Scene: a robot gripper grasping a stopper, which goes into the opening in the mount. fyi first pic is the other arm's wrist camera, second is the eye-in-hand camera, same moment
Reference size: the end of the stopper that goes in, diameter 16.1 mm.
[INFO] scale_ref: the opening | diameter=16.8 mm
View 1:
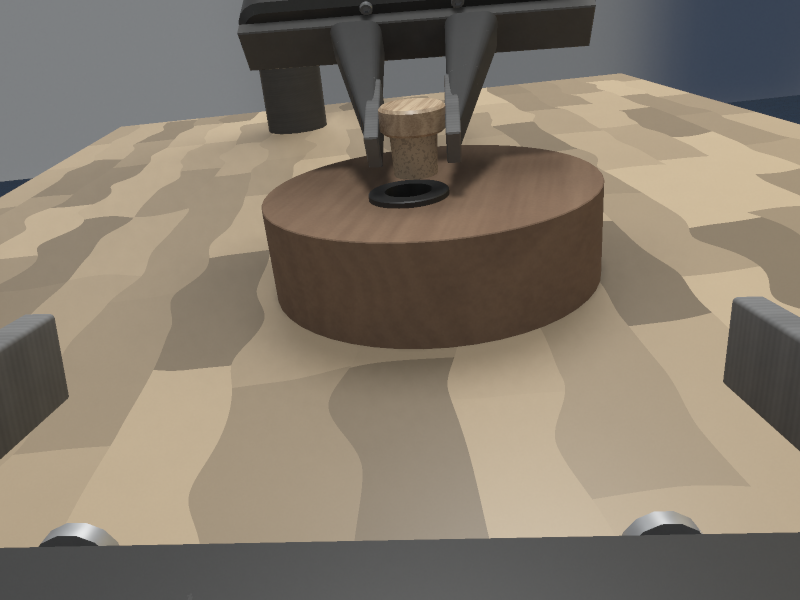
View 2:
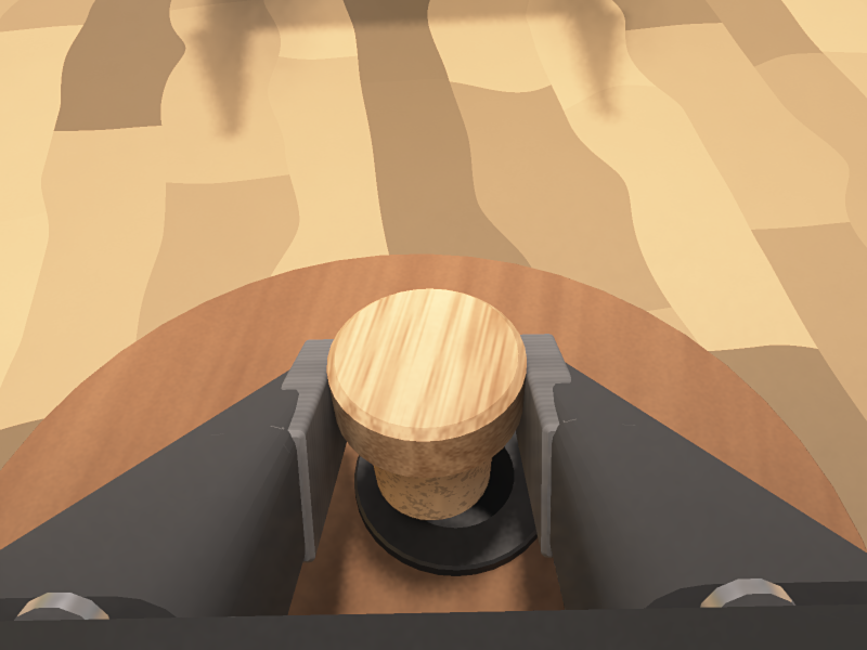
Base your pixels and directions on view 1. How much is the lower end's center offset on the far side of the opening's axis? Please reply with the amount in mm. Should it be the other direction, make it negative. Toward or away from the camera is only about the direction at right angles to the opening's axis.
2.2
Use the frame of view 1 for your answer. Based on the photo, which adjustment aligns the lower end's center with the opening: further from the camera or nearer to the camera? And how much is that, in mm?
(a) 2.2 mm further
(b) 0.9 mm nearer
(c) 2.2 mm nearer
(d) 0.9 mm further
c
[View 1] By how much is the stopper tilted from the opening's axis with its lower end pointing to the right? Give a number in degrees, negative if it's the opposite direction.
-0.8
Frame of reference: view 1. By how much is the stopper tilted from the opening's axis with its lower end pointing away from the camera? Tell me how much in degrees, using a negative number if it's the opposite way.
2.3
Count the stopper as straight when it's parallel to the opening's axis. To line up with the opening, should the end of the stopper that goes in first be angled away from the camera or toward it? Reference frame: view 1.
toward
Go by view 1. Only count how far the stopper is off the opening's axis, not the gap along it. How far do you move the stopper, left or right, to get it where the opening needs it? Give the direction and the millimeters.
3.1 mm left
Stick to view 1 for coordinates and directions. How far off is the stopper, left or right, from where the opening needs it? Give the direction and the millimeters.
3.1 mm right
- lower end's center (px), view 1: (416,173)
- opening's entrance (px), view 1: (408,190)
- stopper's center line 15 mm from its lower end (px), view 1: (413,130)
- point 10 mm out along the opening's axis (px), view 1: (405,161)
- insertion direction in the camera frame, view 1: [0.09, 0.91, 0.41]
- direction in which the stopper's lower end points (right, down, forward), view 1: [0.08, 0.89, 0.45]
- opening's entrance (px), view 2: (454,472)
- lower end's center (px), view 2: (433,468)
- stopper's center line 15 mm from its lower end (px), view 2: (429,400)
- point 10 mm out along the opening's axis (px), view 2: (454,433)
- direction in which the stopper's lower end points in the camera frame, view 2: [0.03, 0.68, 0.73]
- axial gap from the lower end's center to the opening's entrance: 5.2 mm
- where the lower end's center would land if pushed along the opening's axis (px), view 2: (433,488)
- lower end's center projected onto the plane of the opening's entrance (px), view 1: (417,187)
